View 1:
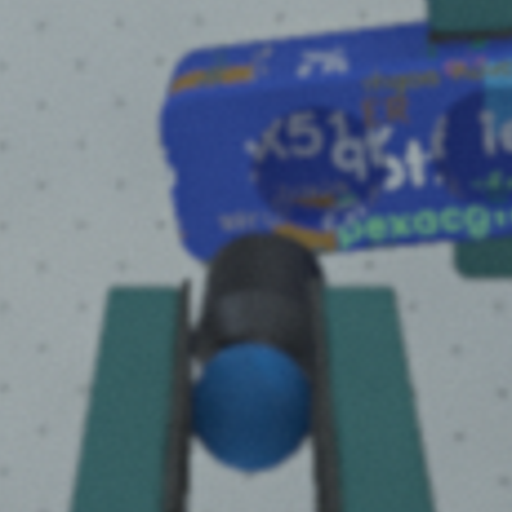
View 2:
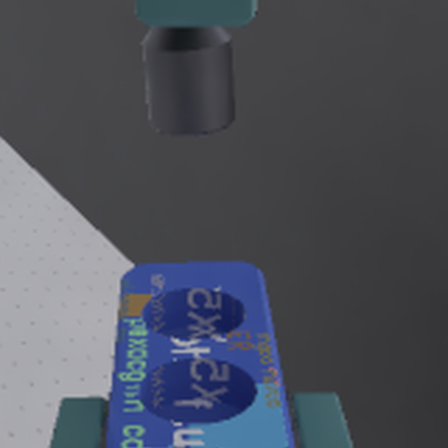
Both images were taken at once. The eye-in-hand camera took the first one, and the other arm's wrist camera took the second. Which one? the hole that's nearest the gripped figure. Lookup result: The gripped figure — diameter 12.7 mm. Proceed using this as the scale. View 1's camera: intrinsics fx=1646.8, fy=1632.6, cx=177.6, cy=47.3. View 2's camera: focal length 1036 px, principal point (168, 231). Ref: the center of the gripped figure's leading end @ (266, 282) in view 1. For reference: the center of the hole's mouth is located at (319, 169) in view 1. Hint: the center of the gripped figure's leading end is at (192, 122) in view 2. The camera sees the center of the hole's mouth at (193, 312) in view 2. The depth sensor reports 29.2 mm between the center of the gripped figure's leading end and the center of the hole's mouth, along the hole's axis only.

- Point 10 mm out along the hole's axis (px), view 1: (317, 204)
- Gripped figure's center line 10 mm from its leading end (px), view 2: (187, 56)
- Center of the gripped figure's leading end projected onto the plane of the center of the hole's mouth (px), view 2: (196, 298)
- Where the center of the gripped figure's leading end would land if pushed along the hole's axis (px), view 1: (279, 170)
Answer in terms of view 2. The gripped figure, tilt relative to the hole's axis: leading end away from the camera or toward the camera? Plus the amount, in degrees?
1° toward
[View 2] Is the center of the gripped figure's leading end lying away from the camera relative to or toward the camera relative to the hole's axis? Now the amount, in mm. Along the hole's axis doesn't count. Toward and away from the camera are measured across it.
4.7 mm away
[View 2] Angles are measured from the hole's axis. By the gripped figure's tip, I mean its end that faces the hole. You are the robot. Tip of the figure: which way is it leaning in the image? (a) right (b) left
a
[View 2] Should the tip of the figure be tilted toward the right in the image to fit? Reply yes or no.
no
